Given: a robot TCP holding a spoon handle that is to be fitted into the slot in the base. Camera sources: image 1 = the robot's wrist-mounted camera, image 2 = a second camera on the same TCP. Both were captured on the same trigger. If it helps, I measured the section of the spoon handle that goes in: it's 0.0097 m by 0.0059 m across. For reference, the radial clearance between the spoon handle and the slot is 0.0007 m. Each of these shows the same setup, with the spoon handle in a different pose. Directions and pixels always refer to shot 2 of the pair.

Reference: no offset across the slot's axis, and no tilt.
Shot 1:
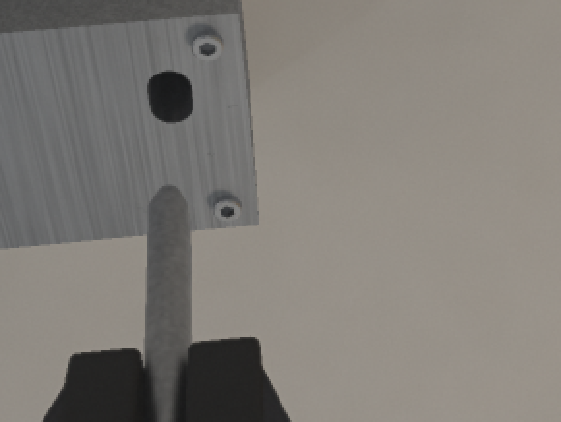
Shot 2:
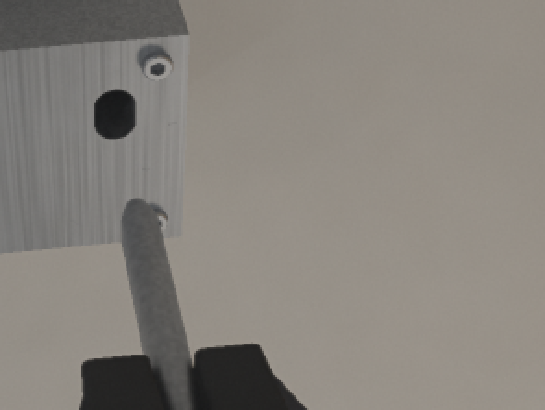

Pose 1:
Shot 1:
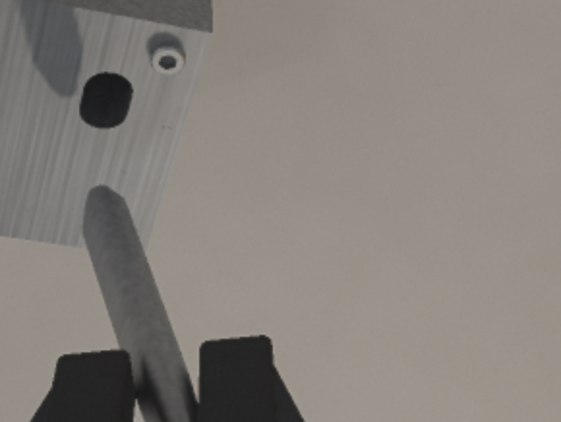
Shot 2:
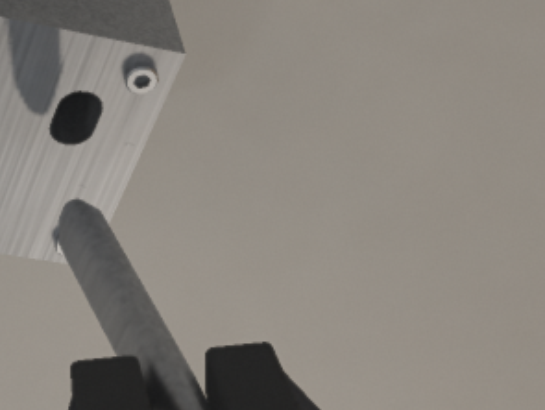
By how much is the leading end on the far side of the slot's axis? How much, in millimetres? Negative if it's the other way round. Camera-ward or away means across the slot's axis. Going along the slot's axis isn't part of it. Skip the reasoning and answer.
9.9

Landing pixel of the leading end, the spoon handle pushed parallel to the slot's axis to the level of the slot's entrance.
x=64, y=167

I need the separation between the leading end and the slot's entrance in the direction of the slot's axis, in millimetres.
10.6 mm

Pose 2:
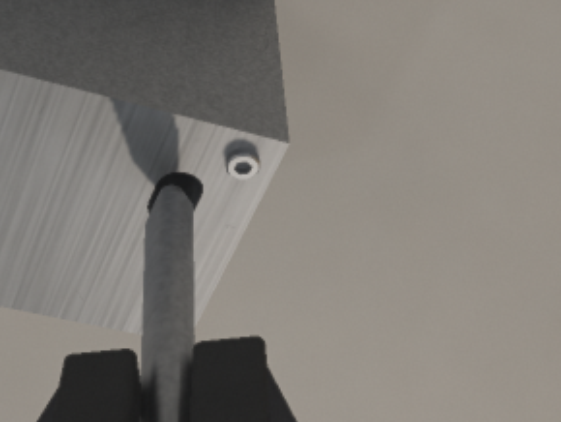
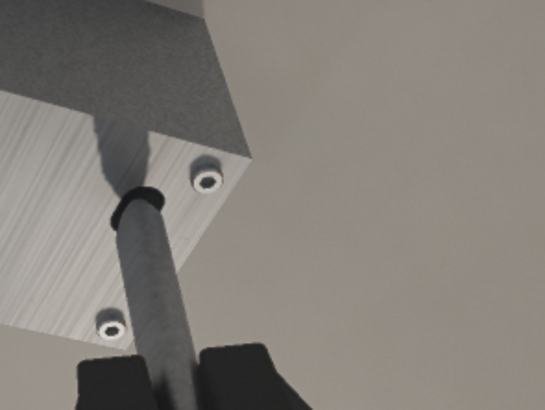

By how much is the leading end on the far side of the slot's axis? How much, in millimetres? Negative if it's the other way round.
-2.2

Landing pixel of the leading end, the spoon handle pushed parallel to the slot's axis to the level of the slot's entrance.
x=133, y=202

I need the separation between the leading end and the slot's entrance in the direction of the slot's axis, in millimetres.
2.3 mm
